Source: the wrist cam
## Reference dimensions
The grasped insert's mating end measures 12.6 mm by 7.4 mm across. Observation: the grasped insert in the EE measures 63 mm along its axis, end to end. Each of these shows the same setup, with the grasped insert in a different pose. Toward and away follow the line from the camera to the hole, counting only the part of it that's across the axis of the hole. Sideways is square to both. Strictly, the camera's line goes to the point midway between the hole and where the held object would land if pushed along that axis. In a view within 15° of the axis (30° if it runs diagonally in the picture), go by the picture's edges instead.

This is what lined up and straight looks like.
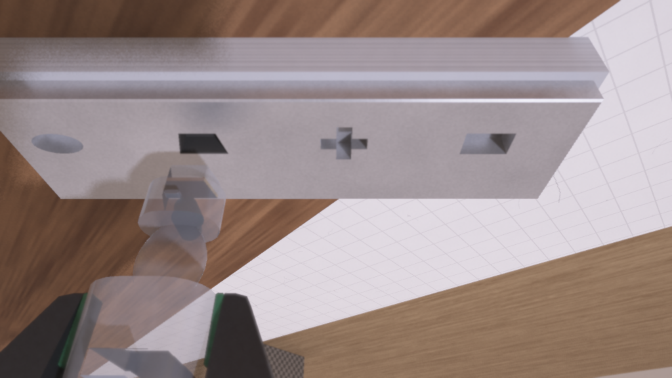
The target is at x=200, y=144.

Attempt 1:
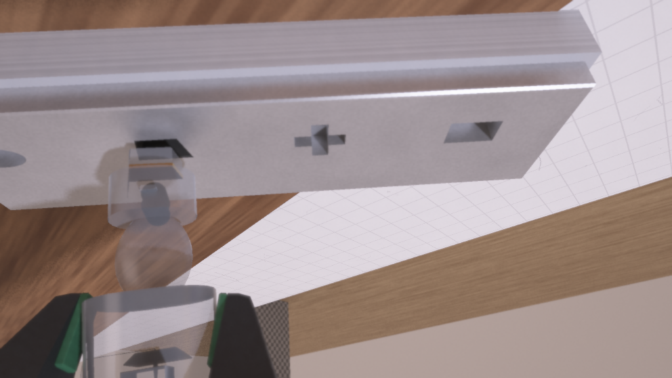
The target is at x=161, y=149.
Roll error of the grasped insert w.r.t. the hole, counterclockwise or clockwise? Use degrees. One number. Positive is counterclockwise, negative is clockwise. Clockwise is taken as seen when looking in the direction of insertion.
-11

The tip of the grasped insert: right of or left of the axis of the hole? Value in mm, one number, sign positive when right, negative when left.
-1.6
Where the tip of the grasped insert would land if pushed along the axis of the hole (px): x=154, y=146
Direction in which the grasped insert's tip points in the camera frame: [-0.16, -0.92, 0.36]

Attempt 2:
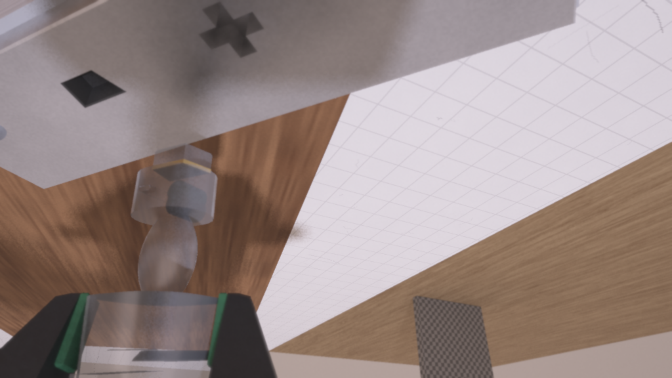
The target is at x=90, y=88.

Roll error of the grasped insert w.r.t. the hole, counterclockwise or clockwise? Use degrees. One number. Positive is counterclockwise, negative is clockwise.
0

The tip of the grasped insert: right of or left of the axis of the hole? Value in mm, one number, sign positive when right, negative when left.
22.5
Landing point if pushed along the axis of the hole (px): x=189, y=118
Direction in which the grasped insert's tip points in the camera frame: [-0.01, -0.93, 0.36]

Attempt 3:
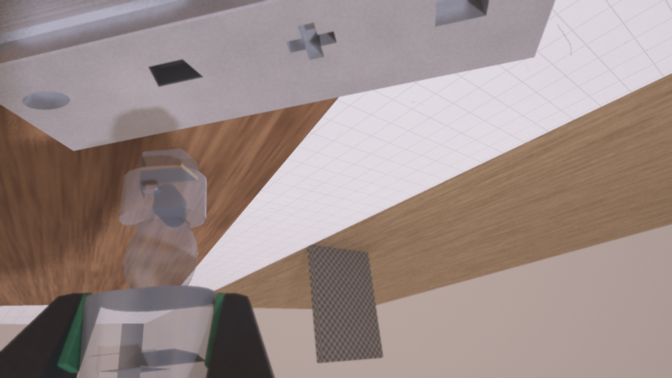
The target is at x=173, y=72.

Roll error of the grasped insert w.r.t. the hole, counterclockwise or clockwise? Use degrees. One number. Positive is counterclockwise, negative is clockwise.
-11

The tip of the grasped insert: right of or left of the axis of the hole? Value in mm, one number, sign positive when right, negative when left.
-0.2
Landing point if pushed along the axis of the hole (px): x=173, y=67
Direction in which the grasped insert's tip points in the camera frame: [-0.10, -0.91, 0.41]

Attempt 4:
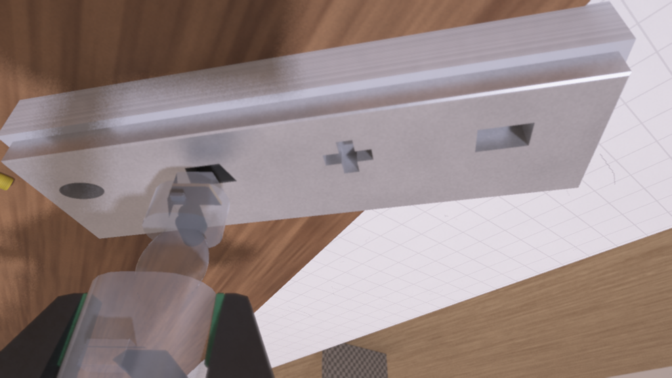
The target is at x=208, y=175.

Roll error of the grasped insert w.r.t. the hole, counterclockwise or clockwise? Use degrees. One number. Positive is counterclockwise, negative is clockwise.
-11

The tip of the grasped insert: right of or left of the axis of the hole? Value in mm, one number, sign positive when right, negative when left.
-2.1
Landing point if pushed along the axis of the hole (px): x=201, y=167
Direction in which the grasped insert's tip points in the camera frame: [0.02, -0.75, 0.66]

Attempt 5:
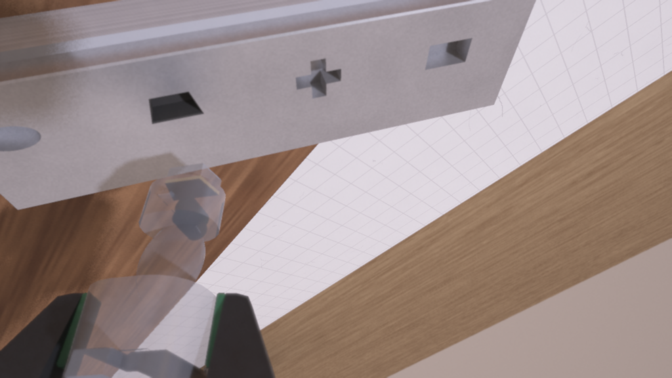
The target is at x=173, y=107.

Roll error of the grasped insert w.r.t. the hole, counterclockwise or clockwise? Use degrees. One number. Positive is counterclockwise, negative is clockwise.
12

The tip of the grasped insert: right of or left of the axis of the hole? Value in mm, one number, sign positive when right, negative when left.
2.8
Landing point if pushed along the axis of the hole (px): x=187, y=132
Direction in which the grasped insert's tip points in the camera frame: [0.00, -0.80, 0.60]

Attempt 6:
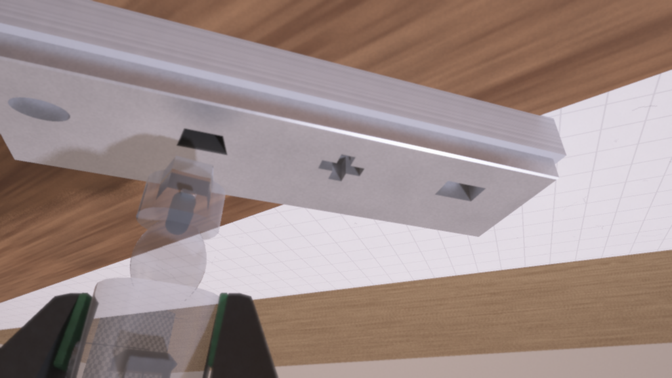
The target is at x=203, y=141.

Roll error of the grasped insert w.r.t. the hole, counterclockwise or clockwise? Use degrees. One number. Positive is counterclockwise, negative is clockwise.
-9

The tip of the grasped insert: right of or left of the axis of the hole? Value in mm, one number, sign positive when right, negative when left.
-1.1
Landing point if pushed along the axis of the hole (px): x=199, y=138
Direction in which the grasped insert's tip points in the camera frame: [0.02, -0.84, 0.54]

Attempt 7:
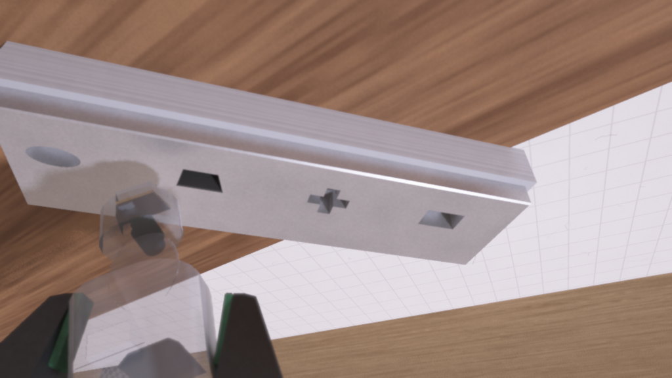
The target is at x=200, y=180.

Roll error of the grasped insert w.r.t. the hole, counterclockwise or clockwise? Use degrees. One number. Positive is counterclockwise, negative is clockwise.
22

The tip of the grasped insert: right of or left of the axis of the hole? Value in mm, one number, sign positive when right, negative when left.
-14.2
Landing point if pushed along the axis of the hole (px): x=150, y=164
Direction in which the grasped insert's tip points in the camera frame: [-0.35, -0.64, 0.68]
